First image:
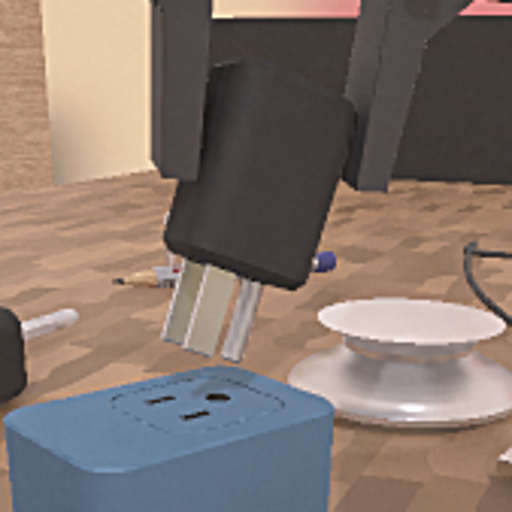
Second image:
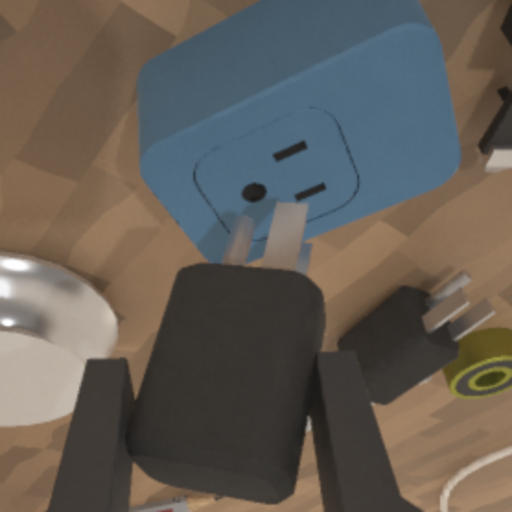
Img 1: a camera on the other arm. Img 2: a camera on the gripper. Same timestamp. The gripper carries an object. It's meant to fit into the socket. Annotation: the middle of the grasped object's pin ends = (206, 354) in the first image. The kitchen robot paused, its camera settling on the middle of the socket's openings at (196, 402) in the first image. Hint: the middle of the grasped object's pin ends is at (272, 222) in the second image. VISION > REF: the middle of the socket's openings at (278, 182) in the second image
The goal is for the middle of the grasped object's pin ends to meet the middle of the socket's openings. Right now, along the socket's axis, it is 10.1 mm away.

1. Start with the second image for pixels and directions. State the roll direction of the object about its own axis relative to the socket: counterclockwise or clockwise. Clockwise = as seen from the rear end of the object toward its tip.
Clockwise
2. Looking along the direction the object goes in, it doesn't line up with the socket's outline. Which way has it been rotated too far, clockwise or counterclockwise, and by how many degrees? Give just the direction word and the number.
clockwise 15
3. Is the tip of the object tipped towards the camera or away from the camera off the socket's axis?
Towards
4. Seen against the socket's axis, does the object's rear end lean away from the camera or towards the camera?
Away
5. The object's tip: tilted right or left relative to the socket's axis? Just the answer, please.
Right
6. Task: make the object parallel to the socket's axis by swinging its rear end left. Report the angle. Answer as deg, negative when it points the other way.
-21
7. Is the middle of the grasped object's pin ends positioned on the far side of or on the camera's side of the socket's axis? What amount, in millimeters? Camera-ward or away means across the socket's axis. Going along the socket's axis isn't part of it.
1.4 mm to the far side
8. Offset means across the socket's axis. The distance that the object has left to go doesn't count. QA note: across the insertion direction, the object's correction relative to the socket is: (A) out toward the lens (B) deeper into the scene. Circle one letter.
A
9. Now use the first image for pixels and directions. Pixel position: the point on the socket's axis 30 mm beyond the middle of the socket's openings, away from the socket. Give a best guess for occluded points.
(195, 261)
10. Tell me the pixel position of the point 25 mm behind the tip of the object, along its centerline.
(241, 238)
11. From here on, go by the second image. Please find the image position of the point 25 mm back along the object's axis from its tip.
(246, 324)
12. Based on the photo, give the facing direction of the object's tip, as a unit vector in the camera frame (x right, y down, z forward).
[0.22, -0.88, 0.42]
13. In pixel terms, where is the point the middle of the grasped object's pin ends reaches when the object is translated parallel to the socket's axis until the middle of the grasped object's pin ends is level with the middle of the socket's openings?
(265, 190)
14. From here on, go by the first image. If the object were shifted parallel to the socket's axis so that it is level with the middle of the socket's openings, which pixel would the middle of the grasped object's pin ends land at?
(207, 399)
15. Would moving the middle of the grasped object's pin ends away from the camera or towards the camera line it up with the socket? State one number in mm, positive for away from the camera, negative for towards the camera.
-2.5
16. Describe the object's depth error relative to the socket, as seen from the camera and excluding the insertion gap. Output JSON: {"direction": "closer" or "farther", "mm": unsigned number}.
{"direction": "farther", "mm": 2.5}
